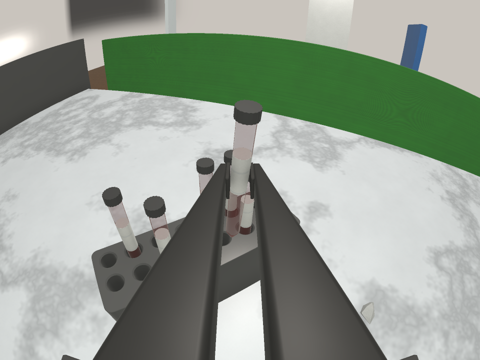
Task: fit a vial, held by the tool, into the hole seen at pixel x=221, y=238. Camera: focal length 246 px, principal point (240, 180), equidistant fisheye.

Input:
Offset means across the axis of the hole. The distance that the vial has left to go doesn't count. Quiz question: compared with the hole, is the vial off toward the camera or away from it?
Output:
Toward it

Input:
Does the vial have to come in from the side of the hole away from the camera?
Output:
No

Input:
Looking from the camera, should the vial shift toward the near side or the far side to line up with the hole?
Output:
Far side

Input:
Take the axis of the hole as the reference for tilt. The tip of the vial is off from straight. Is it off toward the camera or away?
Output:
away

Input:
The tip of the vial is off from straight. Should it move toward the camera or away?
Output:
toward

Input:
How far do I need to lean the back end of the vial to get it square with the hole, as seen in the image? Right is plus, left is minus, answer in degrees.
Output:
-2.6°

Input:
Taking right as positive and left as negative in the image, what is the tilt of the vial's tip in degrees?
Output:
-2.6°

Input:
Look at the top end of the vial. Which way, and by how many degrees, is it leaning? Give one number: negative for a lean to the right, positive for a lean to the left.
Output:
-2.6°

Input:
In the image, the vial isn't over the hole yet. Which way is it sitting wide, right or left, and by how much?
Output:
Right, 7.4 mm
